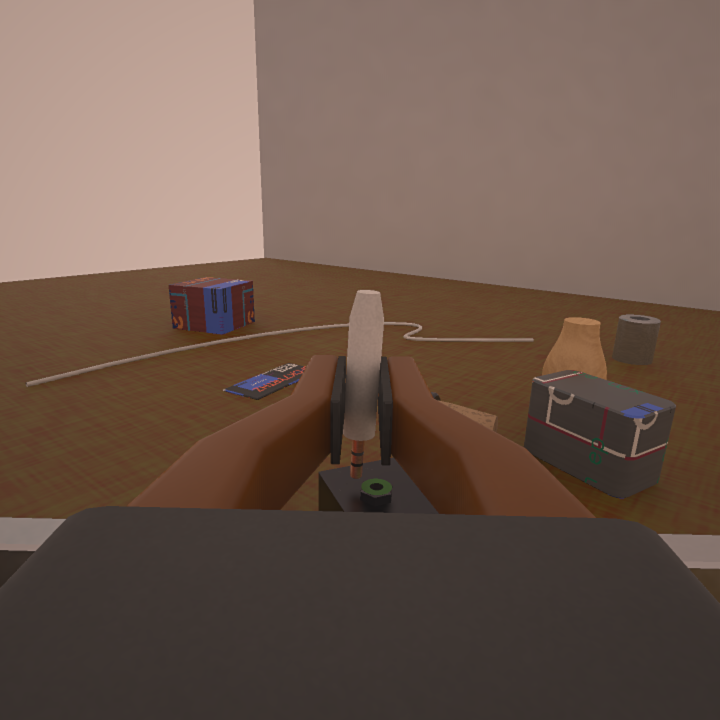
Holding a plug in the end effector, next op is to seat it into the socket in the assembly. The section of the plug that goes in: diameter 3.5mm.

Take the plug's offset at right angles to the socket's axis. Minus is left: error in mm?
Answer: -6 mm
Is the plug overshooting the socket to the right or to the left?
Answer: left
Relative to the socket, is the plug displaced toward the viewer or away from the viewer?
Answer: Away from the viewer
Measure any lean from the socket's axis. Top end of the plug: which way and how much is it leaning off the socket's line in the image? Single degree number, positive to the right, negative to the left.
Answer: 3°
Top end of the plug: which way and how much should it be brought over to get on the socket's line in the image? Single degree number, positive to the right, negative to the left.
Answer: -3°
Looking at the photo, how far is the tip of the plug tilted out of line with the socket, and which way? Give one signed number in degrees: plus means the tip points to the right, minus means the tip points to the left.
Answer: -3°
